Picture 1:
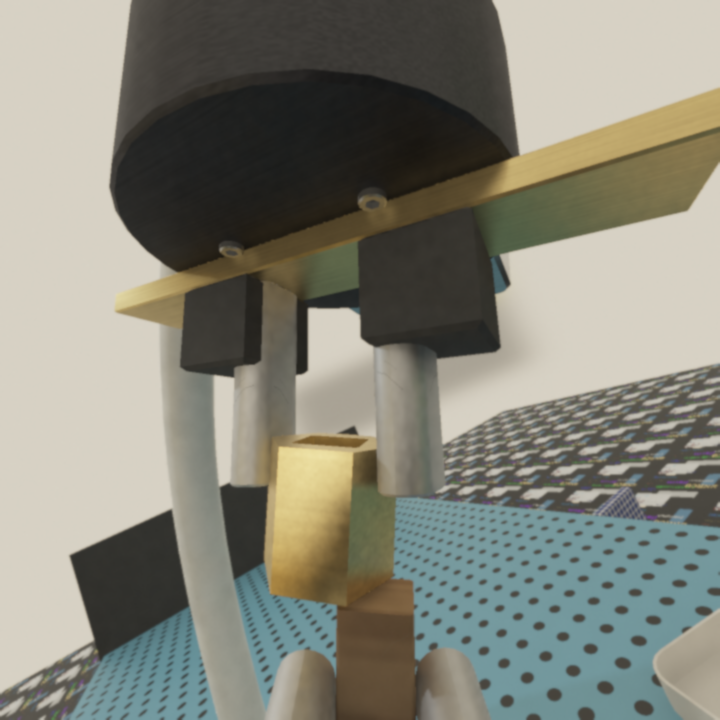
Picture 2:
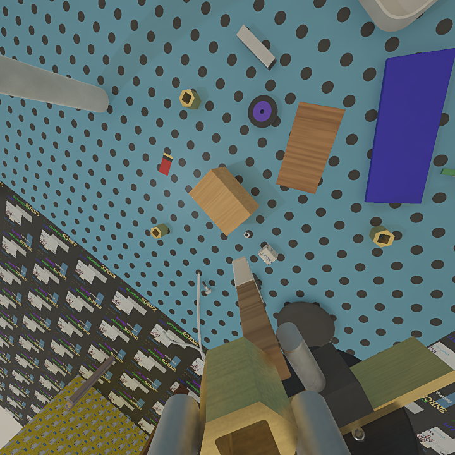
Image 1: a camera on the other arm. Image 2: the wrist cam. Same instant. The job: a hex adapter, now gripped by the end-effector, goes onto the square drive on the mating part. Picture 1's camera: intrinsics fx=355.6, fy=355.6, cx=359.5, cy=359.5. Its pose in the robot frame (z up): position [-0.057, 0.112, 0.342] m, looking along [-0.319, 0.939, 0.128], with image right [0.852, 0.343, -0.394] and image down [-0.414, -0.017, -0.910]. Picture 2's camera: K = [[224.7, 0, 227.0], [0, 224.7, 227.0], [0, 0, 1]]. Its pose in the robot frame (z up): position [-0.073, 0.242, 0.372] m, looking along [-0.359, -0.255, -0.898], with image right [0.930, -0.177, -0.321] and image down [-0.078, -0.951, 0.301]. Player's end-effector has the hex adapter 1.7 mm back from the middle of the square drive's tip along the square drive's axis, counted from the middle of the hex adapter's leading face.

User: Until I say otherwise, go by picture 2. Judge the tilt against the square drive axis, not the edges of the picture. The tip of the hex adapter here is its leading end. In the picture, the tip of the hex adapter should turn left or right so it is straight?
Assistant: right
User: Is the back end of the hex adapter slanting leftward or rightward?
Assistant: It slants rightward.
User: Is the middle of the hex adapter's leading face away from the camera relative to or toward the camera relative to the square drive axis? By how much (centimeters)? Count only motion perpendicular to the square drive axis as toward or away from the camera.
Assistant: Toward, 0.22 cm
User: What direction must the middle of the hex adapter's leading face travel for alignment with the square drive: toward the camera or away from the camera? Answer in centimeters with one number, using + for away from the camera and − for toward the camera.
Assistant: 0.22
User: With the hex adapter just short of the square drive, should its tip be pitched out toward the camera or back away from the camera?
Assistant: Back away from the camera
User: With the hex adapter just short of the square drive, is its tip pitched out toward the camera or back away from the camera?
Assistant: Out toward the camera
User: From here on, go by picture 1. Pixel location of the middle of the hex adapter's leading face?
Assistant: [326, 568]
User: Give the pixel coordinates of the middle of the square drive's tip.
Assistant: [377, 593]
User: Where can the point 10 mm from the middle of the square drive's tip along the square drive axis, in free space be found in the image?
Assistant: [377, 534]
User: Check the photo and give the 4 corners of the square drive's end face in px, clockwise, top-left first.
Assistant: [349, 575], [413, 579], [413, 616], [335, 609]
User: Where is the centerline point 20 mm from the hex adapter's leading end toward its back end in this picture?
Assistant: [331, 465]
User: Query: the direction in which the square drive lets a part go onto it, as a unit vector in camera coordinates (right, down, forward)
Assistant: [0.00, 0.99, -0.15]
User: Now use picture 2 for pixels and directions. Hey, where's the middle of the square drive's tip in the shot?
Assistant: [268, 367]
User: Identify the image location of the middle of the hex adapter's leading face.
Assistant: [236, 371]
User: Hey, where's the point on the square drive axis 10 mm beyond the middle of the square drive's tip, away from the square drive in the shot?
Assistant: [274, 391]
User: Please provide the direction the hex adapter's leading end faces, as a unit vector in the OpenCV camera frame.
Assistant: [-0.08, -0.13, 0.99]
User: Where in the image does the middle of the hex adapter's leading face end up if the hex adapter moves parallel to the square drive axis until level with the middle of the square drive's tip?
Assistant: [236, 367]
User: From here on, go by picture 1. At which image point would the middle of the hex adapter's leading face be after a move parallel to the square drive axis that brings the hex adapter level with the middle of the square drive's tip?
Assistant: [326, 578]
